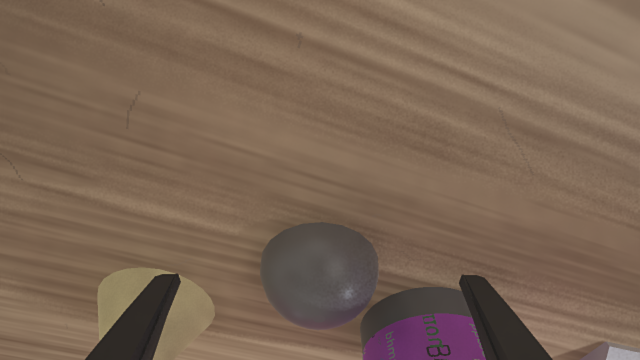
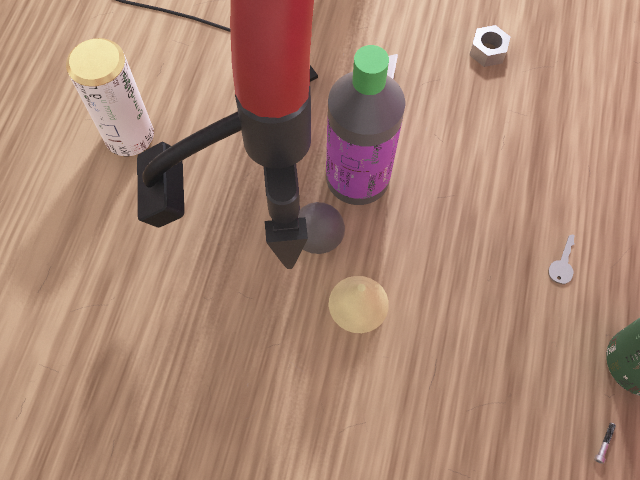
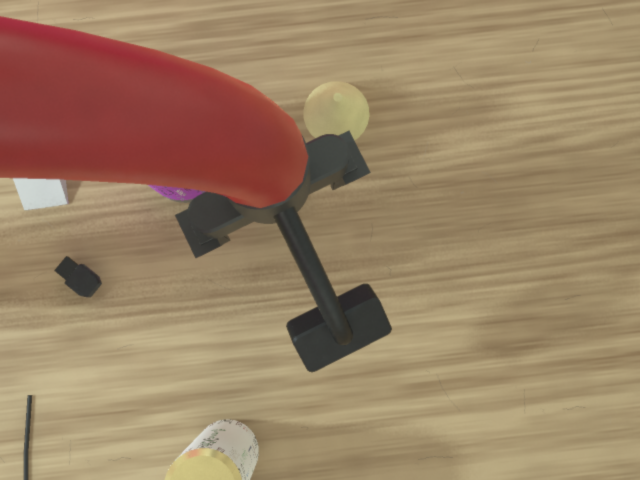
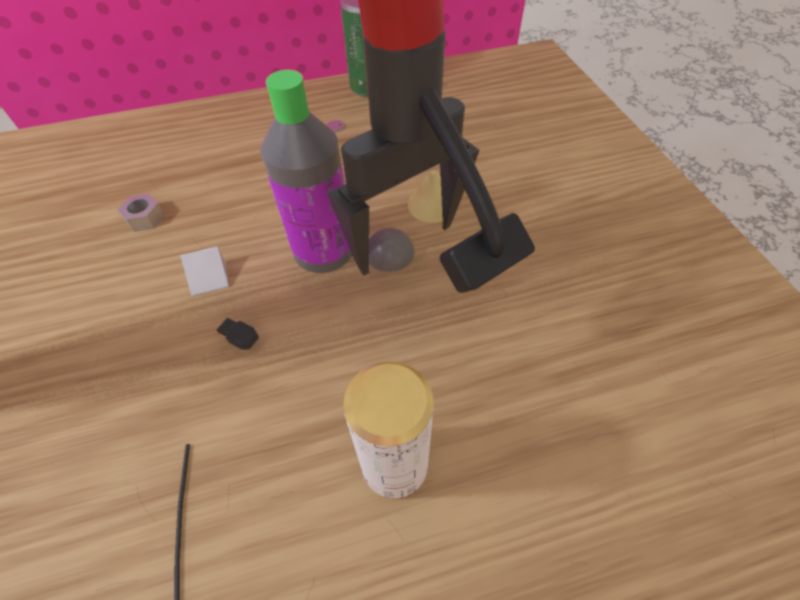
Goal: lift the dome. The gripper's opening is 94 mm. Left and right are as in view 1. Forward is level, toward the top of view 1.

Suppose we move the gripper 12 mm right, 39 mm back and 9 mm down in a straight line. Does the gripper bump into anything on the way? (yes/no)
yes
